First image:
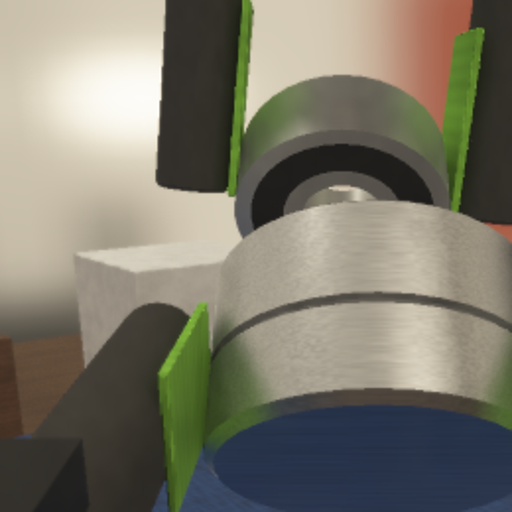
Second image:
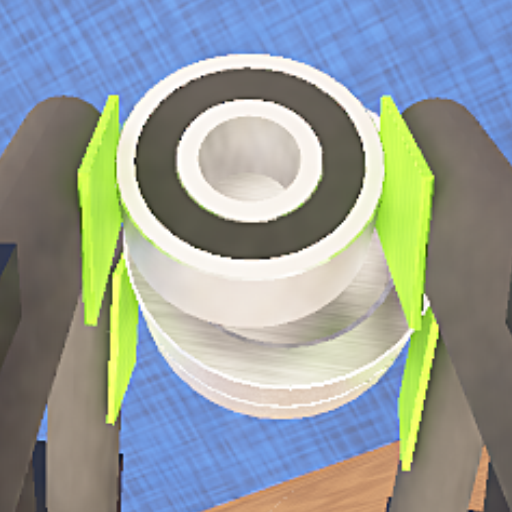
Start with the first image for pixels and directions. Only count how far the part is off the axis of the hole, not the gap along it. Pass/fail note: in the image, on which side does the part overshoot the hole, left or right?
Left
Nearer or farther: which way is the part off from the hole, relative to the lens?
Nearer
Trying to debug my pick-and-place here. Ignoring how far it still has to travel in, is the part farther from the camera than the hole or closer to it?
Closer
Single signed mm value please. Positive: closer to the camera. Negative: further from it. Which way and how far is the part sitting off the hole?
3
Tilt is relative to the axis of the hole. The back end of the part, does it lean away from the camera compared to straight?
Yes
